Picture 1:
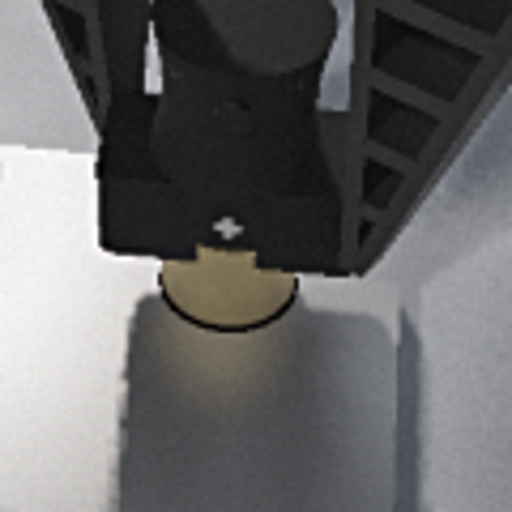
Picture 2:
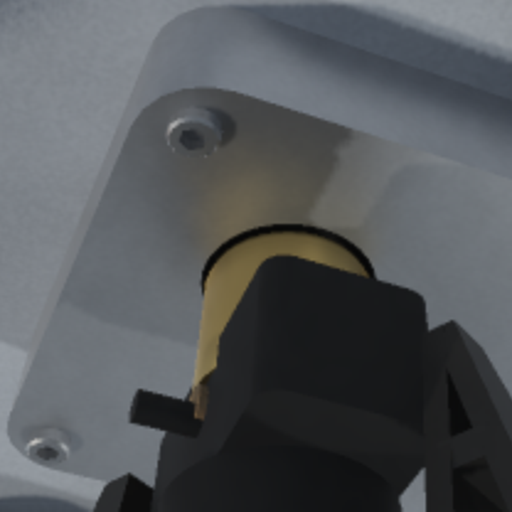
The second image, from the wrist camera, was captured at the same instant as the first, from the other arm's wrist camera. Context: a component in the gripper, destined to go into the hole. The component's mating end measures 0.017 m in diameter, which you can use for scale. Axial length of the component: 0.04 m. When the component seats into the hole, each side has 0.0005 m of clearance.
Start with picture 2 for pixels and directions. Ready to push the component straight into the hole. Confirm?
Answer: Yes. It's lined up and straight, so push it straight in.
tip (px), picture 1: (228, 279)
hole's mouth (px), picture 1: (228, 280)
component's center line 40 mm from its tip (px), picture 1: (244, 19)
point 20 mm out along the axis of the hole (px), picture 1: (235, 163)
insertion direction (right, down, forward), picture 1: [-0.03, 0.64, 0.77]
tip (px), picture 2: (288, 287)
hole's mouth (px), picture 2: (288, 286)
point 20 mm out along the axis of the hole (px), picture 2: (282, 482)
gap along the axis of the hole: 0 mm
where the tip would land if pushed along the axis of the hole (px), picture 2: (288, 286)
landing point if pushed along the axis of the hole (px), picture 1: (228, 280)

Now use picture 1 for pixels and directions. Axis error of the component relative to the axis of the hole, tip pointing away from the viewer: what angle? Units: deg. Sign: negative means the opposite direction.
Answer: 0
